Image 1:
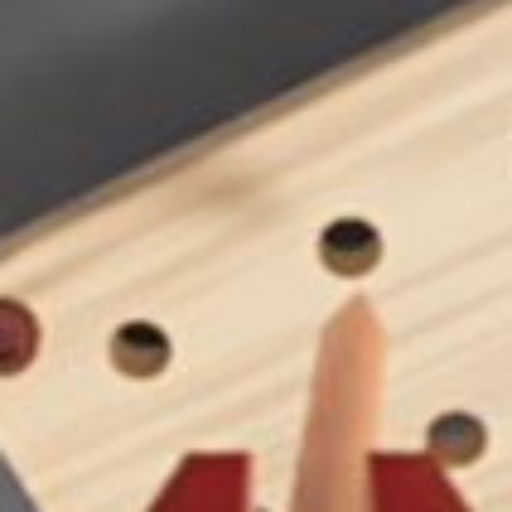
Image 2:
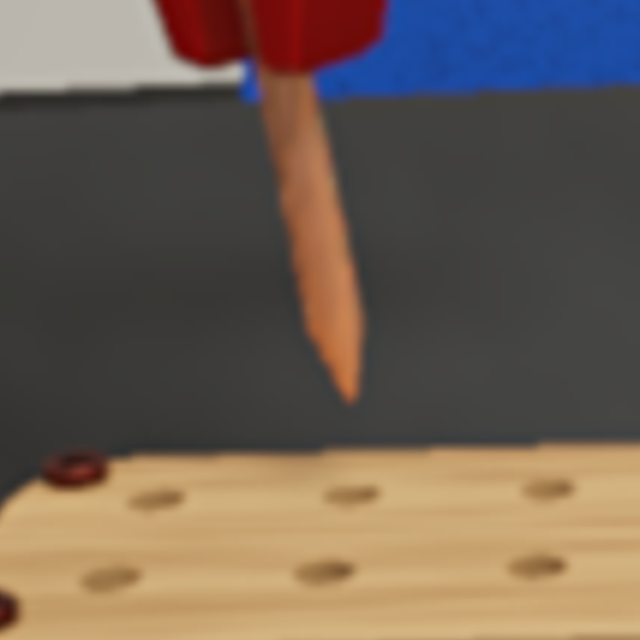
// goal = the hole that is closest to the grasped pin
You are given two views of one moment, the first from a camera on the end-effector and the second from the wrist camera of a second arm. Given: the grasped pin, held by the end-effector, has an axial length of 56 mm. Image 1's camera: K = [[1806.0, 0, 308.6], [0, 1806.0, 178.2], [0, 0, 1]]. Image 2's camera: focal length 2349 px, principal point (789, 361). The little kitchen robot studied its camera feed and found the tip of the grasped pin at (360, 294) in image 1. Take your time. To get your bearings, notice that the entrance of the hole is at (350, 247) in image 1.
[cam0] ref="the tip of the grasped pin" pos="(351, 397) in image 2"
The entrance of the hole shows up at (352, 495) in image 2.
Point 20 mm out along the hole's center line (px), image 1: (356, 353)
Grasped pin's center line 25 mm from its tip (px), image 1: (333, 479)
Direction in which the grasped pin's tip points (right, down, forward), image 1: [0.09, -0.39, 0.92]
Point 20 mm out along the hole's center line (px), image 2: (337, 300)
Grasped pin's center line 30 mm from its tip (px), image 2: (288, 96)
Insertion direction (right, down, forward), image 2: [0.01, 0.95, 0.32]
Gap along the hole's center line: 10 mm
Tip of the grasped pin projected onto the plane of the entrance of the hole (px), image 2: (358, 495)
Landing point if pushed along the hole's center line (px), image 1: (356, 244)

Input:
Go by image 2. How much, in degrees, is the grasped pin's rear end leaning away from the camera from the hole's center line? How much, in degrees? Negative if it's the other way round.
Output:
0

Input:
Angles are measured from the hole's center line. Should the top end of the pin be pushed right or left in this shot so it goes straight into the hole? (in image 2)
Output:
Right.

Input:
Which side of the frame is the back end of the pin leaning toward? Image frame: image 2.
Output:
Left

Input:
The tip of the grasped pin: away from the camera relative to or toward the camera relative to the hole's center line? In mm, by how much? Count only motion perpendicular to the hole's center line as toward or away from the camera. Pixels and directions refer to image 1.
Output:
0 mm

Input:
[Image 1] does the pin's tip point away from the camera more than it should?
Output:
no

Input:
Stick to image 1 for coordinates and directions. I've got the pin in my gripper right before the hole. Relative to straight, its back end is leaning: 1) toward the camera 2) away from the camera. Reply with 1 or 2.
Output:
2
